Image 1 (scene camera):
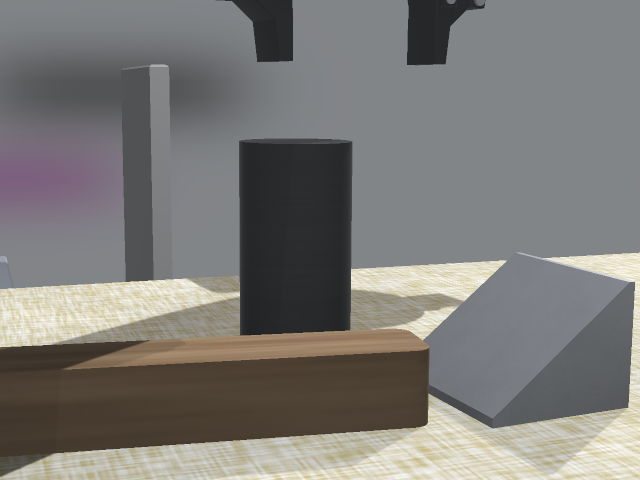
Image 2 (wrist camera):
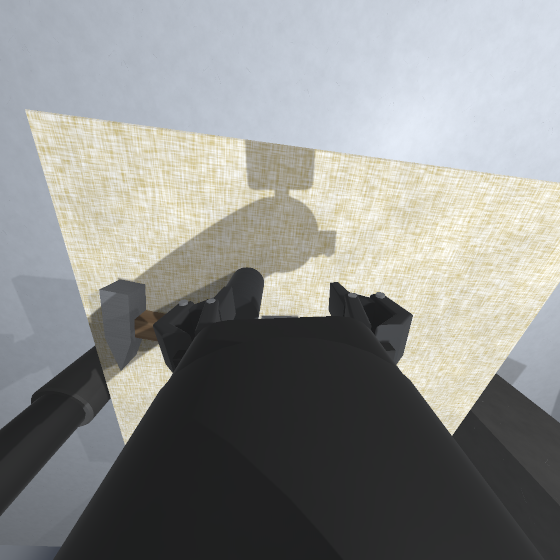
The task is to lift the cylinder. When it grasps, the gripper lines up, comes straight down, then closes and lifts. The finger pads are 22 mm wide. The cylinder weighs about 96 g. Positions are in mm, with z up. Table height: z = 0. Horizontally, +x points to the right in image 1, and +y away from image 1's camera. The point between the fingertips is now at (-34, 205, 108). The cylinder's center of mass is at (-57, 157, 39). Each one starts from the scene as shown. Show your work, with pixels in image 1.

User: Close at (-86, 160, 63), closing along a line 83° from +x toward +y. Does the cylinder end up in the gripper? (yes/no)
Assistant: Open fingertips: (194, 190) and (235, 174)
Their height above the table: 63 mm
Way in: clear.
The fingers overlap it by 16 mm from their tips.
They meet a corner or a slope.
That's too steep for friction to hold.
Answer: no

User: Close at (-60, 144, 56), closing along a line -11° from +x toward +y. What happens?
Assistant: Open fingertips: (195, 201) and (375, 206)
Their height above the table: 56 mm
Way in: clear.
The fingers overlap it by 22 mm from their tips.
Width at the pads: 40 mm
Once gripped, the pads press on it about 10° from head-on.
Weight: about 96 g
Center of mass: (295, 245), 13 mm horizontally from the middle of where it's gripped
The pads can hold that.
Answer: It's held firmly, and lifts cleanly.
